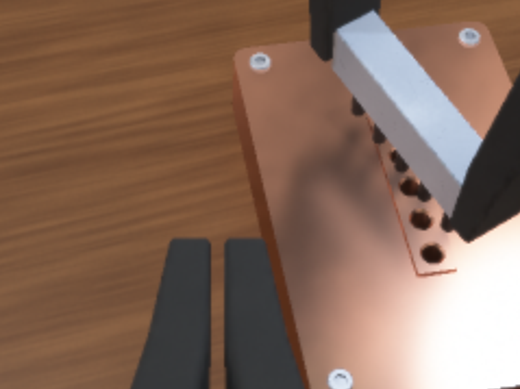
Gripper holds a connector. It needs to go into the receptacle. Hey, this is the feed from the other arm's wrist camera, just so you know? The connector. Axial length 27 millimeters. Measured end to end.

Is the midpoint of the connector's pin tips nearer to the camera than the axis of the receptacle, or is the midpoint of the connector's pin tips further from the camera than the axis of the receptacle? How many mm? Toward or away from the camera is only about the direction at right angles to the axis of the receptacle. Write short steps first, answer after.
Leading end at (401, 165), receptacle at (410, 186)
Gap along the axis ≈ 1.3 mm
Pushed straight in, it lands at (400, 169)
Its miss has a component of 13.8 px further from the camera
Scale that way ≈ 3.92 px/mm
Offset = 13.8 / 3.92 = 3.5 mm
So: Further, 3.5 mm
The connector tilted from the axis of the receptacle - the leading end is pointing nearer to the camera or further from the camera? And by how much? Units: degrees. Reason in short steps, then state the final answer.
Leading end at (401, 165)
20 mm back along its center line: (412, 115)
If it were straight, that would be at (417, 106)
The difference has a component of 10.0 px nearer to the camera
At about 4.06 px/mm, that's 10.0 / 4.06 = 2.5 mm
Its rear end leans asin(2.5 / 20) = 7° that way, so its leading end points further from the camera
So: Further, 7°
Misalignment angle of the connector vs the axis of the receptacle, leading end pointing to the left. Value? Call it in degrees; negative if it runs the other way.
-1
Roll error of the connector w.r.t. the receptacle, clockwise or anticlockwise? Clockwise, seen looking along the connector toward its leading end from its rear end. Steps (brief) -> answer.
Across its leading end, its midline runs from (354, 105) to (452, 231)
Matched to the receptacle, that would run from (381, 96) to (423, 241)
So it's rolled about 21° anticlockwise
So: Anticlockwise
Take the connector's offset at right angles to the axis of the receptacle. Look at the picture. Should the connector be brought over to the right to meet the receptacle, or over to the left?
right
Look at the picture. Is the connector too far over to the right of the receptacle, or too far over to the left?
left
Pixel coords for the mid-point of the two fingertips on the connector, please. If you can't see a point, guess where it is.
(411, 122)
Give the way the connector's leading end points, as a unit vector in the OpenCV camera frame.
[0.05, 0.48, 0.87]
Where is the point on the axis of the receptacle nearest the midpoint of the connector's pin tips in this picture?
(411, 183)
